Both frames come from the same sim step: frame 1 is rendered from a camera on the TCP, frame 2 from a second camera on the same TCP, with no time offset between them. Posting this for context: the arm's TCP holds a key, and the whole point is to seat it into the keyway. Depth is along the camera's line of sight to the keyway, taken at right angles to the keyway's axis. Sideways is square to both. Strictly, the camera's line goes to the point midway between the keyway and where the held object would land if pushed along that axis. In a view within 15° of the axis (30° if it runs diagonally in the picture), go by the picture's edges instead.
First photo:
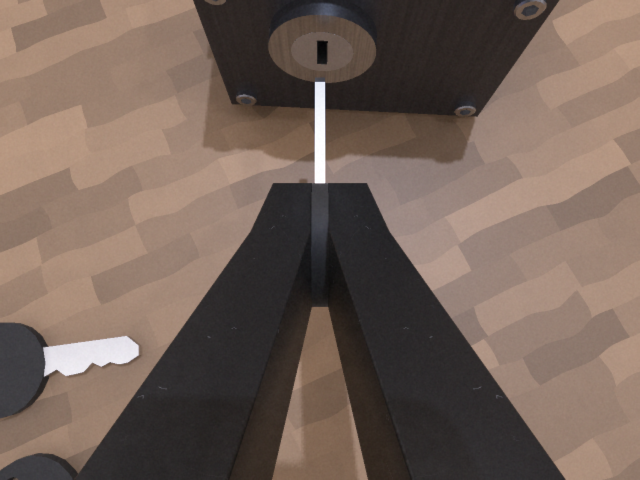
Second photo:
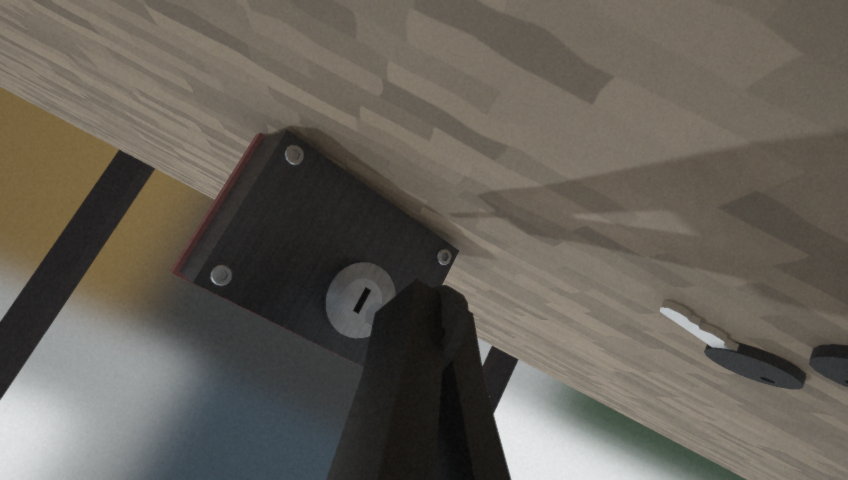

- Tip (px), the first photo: (319, 80)
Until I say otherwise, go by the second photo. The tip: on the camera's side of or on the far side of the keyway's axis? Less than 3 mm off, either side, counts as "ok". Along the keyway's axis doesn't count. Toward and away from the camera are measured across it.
ok
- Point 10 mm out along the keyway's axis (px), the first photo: (319, 91)
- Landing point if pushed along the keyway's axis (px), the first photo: (322, 47)
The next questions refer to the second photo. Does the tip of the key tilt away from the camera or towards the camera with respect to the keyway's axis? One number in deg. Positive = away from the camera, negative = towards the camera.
+3
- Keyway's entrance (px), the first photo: (322, 52)
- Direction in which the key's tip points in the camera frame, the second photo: [-0.48, -0.03, 0.88]
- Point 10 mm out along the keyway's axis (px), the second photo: (375, 305)
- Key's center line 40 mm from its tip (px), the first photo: (319, 257)
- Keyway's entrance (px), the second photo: (362, 300)
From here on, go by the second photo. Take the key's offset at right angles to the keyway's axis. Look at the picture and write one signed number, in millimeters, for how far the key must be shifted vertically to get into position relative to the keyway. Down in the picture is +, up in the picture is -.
-2.0 mm
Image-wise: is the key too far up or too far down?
Too far down
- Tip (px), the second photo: (370, 310)
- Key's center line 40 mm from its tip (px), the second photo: (434, 334)
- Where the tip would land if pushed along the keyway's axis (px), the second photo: (359, 305)
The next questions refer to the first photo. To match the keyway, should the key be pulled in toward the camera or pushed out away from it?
Pushed out
